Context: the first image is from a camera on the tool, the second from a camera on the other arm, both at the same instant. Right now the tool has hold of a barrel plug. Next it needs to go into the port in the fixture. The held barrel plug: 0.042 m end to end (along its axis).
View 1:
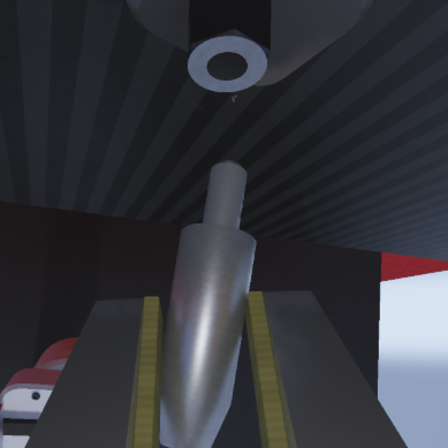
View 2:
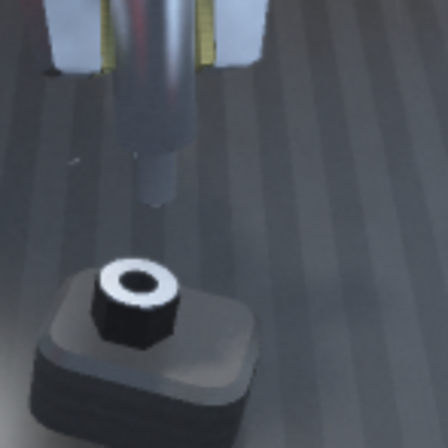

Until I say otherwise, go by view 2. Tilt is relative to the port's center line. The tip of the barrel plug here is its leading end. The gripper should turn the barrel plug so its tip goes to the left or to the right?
So the tip goes to the left.
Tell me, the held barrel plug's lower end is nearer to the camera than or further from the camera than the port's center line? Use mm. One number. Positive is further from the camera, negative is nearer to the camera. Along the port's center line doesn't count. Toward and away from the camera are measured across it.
+0.4
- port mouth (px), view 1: (227, 66)
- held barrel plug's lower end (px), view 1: (229, 167)
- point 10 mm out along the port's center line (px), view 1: (226, 135)
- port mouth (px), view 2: (138, 282)
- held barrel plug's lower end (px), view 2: (156, 199)
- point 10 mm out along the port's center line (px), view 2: (148, 228)
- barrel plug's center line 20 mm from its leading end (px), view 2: (153, 77)
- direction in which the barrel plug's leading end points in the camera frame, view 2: [0.13, 0.80, 0.59]
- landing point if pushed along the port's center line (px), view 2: (142, 281)
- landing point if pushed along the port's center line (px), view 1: (231, 66)
